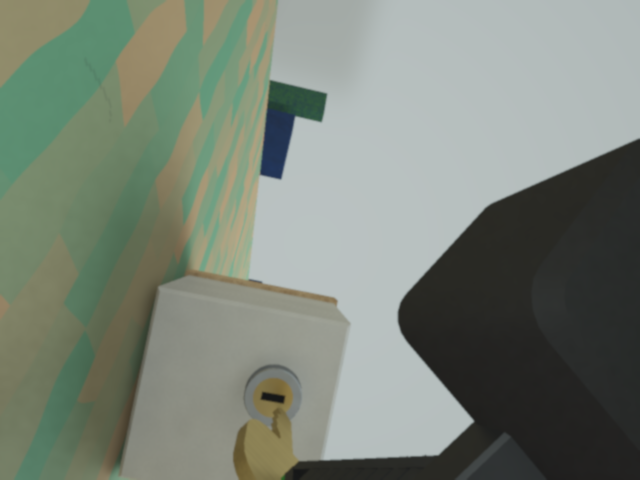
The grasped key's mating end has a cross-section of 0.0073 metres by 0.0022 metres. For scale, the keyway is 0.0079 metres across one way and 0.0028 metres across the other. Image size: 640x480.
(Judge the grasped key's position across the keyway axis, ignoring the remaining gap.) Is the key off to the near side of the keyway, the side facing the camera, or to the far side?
far
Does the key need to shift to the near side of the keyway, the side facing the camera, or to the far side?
near
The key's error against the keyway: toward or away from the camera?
Away
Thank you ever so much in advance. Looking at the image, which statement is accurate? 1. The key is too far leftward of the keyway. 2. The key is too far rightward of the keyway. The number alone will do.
2
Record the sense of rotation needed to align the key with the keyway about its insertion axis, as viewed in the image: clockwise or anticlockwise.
anticlockwise
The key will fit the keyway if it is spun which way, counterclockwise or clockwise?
counterclockwise
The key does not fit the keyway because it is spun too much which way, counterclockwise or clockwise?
clockwise
